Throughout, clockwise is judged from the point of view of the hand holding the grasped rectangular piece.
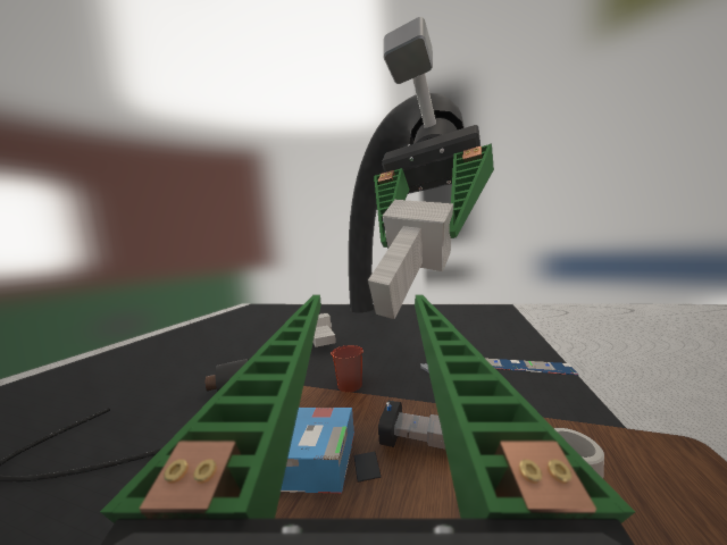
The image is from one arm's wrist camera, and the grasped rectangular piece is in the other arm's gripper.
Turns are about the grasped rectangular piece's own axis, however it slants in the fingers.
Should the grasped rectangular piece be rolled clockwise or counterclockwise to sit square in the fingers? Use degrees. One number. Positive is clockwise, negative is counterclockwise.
12.4
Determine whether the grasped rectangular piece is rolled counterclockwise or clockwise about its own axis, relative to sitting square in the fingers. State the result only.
counterclockwise
